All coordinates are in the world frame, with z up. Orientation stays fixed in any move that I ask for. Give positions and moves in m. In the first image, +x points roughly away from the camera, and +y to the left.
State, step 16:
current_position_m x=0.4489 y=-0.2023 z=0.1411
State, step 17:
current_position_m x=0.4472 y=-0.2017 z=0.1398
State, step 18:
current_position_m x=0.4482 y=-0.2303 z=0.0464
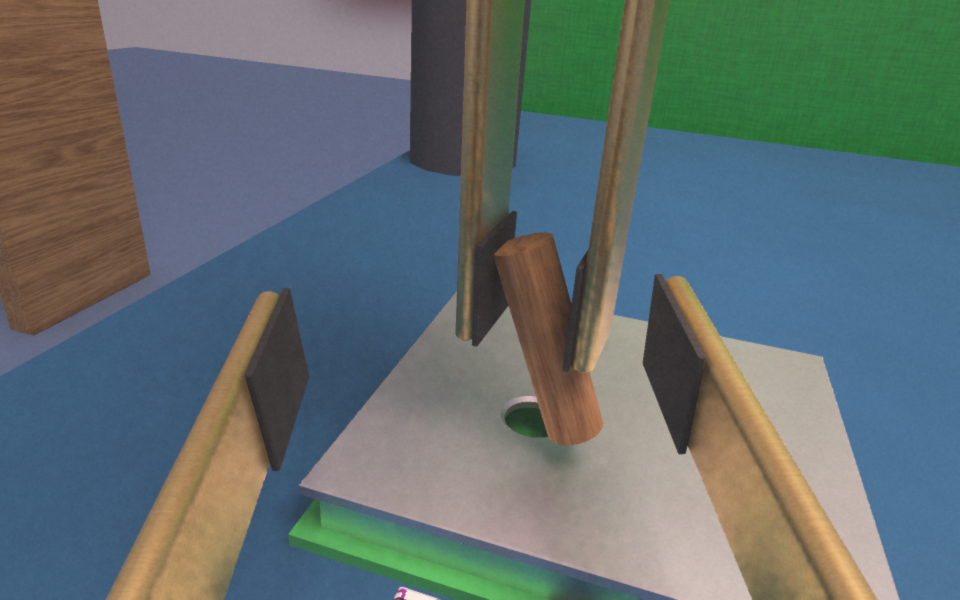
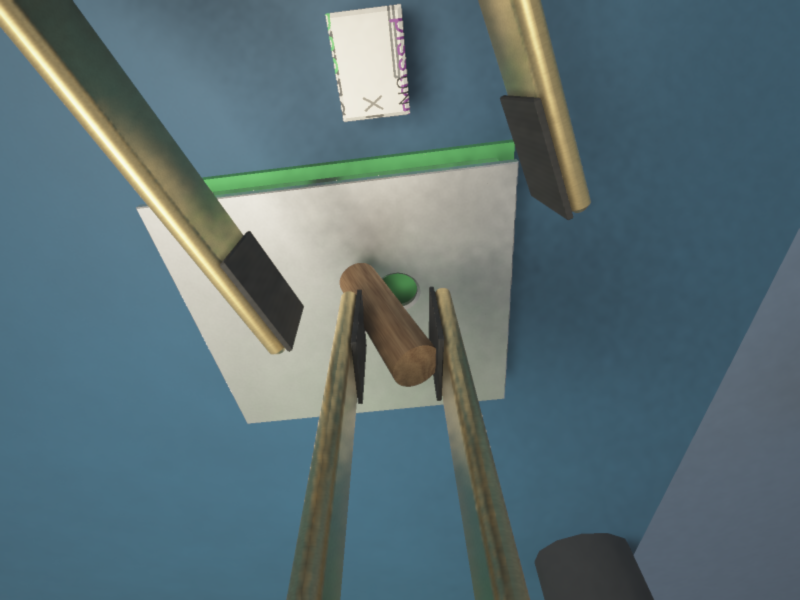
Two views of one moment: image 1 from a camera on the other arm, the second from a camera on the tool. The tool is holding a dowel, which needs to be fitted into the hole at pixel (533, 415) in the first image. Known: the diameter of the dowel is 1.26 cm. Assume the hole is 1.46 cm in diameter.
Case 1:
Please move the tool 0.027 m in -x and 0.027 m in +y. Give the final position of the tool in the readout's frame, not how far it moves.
x=0.4212 y=-0.2033 z=0.0464
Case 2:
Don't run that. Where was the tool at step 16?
x=0.4489 y=-0.2023 z=0.1411
